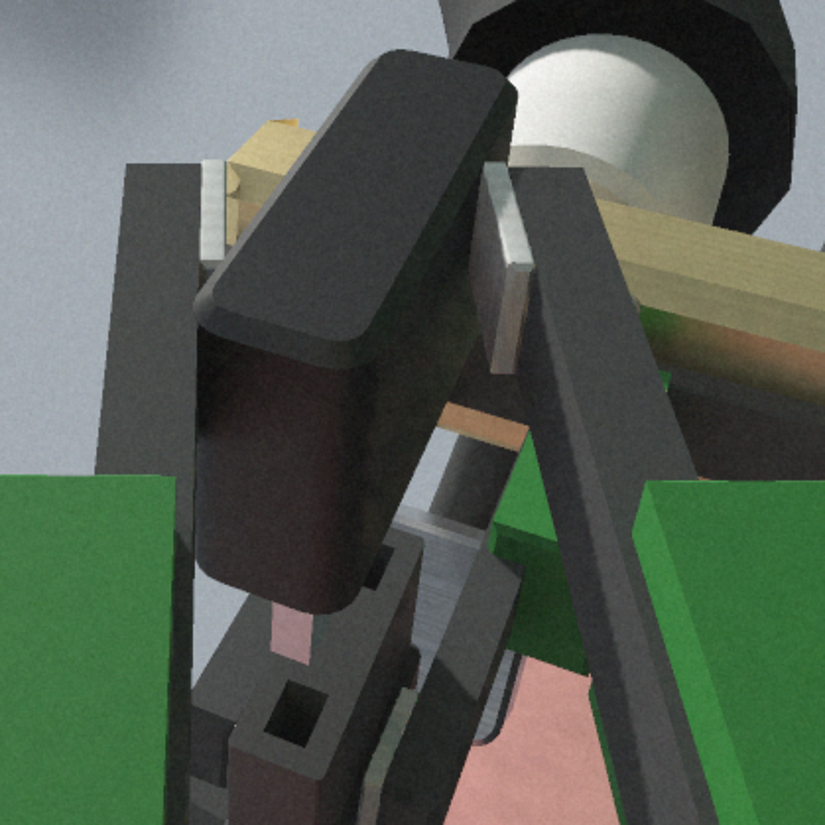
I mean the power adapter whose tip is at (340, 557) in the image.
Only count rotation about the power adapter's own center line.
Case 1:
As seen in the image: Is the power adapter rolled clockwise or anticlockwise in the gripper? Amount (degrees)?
Clockwise, 24 degrees

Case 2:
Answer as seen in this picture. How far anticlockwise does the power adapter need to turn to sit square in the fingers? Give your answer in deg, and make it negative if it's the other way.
24
